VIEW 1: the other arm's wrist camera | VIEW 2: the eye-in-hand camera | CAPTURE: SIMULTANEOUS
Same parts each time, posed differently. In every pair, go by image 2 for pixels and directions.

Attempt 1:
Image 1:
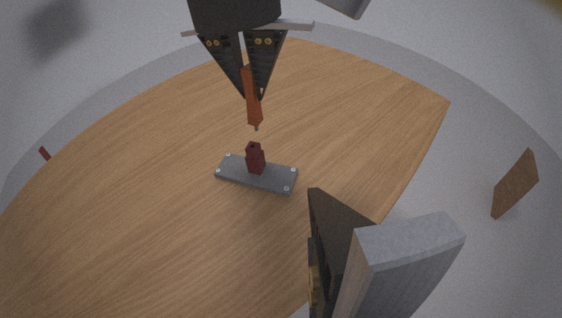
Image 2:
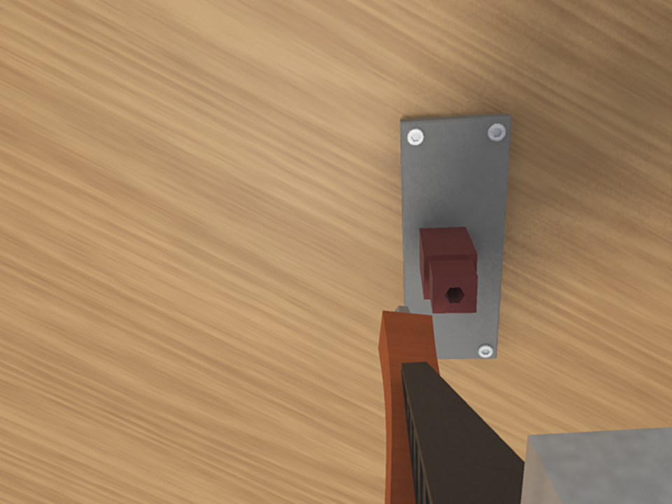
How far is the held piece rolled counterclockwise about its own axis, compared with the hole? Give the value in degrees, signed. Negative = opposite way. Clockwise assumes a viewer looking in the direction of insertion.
-8
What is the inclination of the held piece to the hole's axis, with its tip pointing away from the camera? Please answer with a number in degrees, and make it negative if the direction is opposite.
3
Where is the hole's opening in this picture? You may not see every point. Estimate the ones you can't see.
[454, 295]
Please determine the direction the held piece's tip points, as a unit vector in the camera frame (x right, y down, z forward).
[0.07, -0.33, 0.94]

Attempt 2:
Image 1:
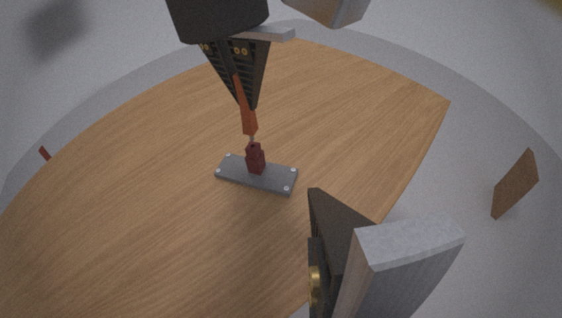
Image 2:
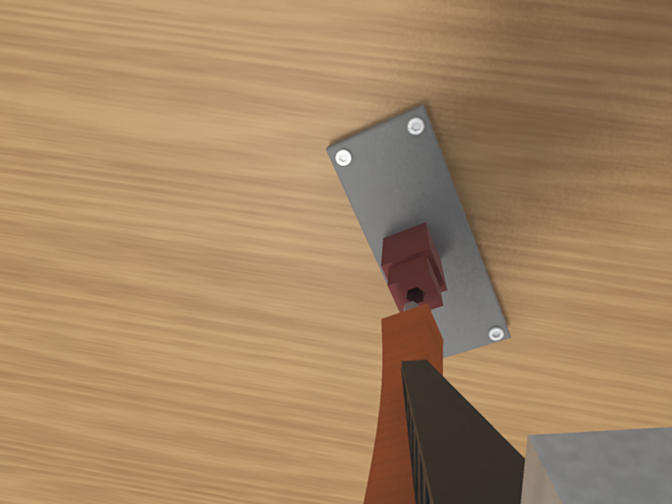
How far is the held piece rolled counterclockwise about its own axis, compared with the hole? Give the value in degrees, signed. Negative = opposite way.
0
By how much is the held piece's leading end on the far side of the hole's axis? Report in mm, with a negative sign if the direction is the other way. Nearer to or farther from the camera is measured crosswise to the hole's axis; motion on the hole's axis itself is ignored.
0.1
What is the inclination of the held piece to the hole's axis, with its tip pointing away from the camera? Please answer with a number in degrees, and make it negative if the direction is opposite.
1
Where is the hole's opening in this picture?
[415, 295]
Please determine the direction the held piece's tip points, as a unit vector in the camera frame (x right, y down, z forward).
[0.14, -0.36, 0.92]

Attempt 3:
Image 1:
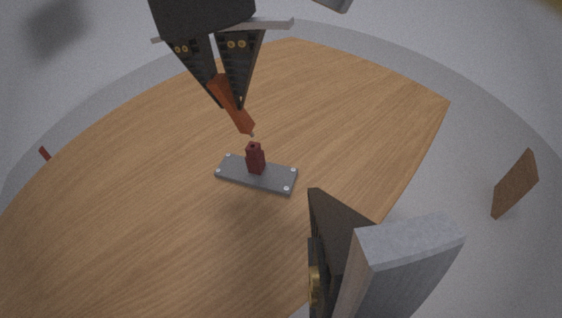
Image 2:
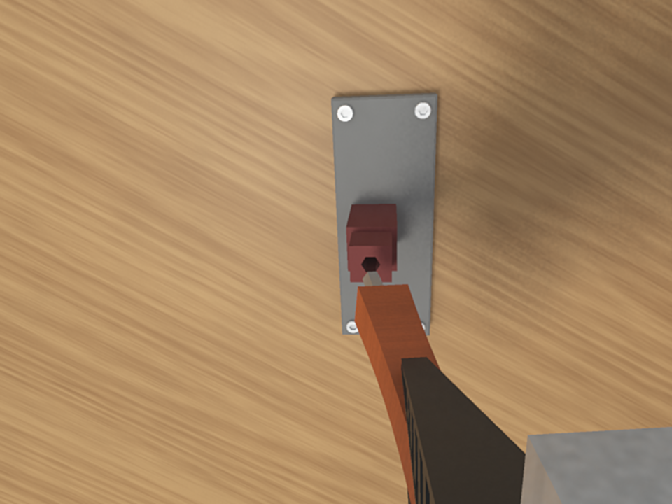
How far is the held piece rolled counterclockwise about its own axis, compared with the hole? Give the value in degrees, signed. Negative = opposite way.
-5
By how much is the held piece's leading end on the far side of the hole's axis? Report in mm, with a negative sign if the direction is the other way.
-3.2
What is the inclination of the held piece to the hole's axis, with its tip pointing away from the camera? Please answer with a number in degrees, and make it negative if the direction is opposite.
-9
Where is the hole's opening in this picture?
[370, 264]
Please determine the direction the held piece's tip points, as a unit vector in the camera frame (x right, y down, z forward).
[-0.15, -0.52, 0.84]

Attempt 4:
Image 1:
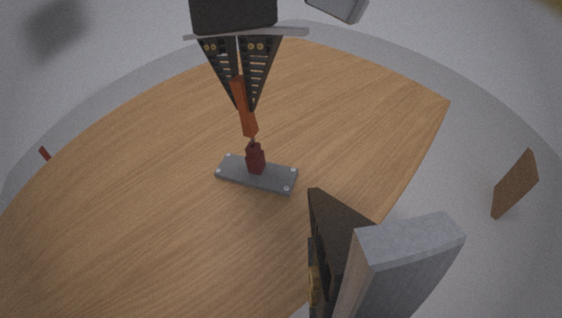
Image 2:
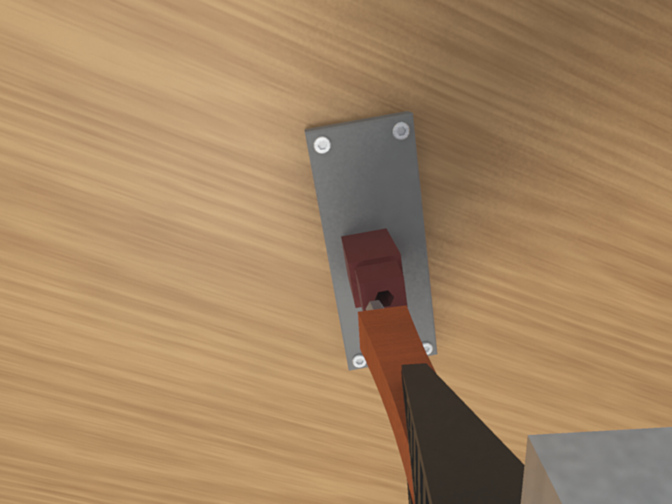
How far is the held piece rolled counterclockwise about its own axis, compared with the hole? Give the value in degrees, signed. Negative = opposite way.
-5
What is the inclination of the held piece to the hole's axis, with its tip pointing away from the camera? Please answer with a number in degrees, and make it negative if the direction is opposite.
-1
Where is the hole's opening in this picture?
[384, 298]
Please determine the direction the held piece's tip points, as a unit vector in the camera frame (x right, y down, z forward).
[-0.13, -0.36, 0.92]

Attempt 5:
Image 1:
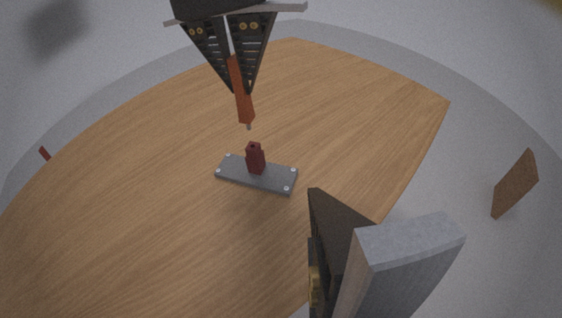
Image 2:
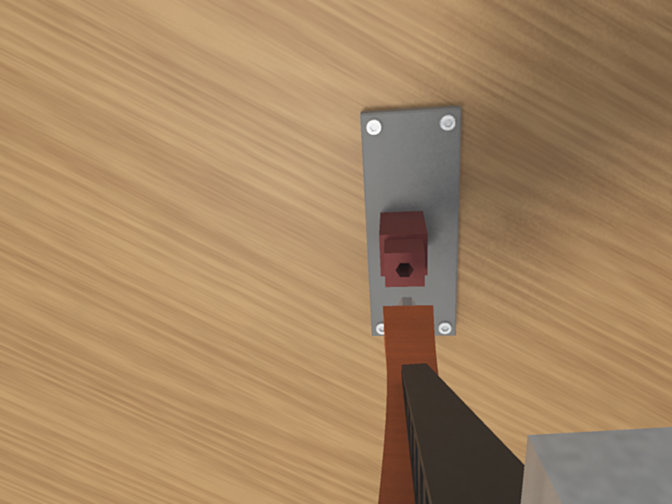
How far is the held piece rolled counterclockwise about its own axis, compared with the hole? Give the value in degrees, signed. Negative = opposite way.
0
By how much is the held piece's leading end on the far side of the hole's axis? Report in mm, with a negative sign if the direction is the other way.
0.0
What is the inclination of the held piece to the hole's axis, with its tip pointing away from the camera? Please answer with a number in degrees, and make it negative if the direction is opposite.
0
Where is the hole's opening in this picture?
[404, 270]
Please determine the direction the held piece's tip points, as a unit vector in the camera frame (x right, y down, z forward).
[0.10, -0.38, 0.92]

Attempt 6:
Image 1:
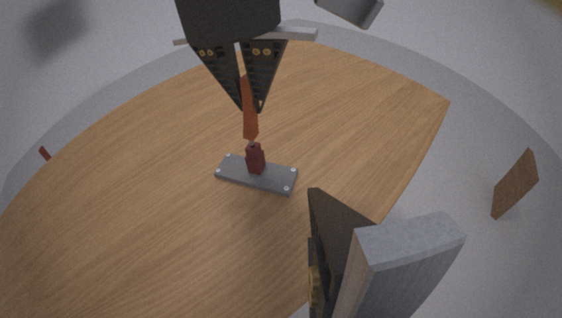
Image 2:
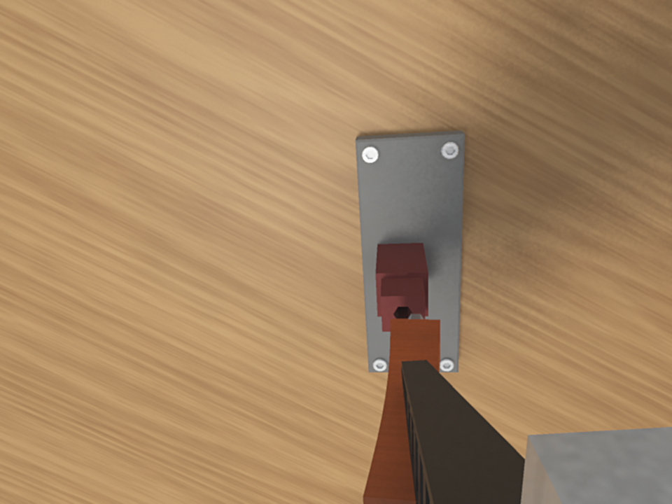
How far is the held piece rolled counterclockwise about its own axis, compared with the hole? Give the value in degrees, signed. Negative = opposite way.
0
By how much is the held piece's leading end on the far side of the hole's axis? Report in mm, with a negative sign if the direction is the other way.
-1.2
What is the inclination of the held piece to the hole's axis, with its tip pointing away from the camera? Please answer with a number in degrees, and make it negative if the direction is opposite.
6
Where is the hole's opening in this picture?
[403, 314]
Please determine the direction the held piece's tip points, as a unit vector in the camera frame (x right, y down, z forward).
[0.17, -0.29, 0.94]
